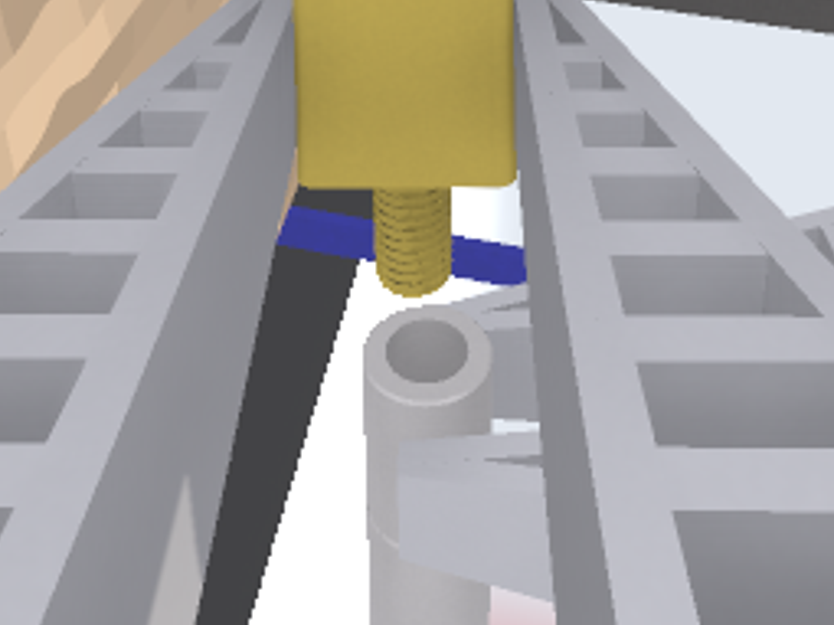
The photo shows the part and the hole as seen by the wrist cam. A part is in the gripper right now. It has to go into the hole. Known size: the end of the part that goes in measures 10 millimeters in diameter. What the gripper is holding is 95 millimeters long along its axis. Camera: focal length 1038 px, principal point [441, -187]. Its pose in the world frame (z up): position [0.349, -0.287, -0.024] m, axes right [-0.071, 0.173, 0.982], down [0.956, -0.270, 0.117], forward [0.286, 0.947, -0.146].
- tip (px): [413, 271]
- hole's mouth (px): [426, 350]
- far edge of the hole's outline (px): [426, 319]
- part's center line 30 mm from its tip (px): [409, 67]
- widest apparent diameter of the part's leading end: 75 px
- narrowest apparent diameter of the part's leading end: 54 px
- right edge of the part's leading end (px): [451, 270]
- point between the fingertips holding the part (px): [410, 16]
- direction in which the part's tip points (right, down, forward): [0.01, 0.95, 0.31]
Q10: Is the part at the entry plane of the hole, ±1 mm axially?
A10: no
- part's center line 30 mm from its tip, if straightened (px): [411, 61]
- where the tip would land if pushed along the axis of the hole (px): [415, 347]
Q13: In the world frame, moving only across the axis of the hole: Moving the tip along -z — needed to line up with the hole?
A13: no
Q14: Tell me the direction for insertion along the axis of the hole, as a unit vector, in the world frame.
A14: [1.00, 0.00, 0.08]
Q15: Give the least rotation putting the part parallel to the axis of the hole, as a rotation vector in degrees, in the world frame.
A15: [0, 0, -2]
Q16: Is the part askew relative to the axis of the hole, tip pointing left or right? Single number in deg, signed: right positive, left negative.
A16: 0
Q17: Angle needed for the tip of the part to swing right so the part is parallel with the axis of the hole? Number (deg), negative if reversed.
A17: 0
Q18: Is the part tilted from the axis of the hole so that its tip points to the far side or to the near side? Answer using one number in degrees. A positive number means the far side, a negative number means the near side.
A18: 2
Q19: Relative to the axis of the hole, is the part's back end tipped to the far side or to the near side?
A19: near side
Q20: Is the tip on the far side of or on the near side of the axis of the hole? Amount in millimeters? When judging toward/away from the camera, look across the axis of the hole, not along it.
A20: far side, 1 mm
